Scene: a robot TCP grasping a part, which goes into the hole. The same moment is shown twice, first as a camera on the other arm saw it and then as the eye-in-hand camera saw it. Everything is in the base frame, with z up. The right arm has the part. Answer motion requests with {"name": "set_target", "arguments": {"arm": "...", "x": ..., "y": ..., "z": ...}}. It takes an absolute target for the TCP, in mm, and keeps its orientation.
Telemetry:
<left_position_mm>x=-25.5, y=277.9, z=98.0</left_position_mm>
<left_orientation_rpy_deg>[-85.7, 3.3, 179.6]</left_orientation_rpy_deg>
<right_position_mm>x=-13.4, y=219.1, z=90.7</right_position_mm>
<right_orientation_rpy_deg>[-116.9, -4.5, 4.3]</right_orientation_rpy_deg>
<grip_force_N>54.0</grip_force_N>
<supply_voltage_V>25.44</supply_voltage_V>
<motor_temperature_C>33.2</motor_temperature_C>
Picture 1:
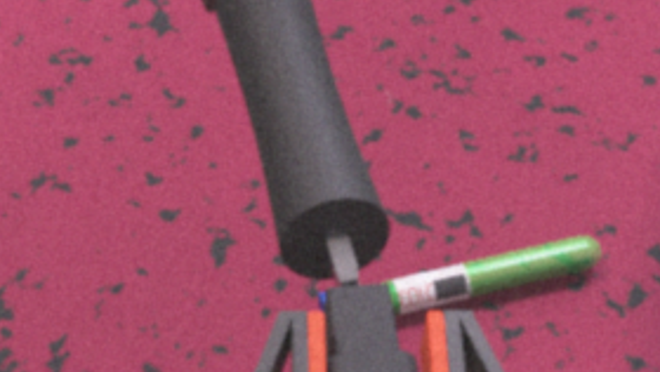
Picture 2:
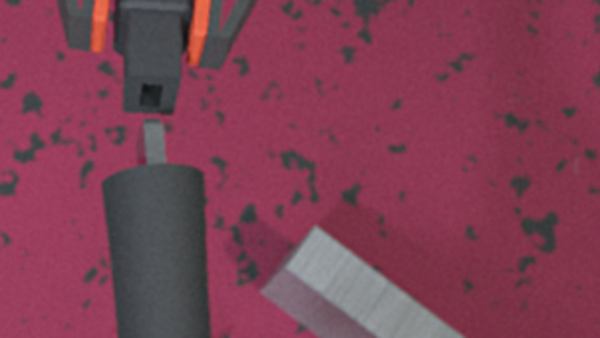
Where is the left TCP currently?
x=-25.5, y=277.9, z=98.0
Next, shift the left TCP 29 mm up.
{"name": "set_target", "arguments": {"arm": "left", "x": -25.5, "y": 277.9, "z": 127.0}}
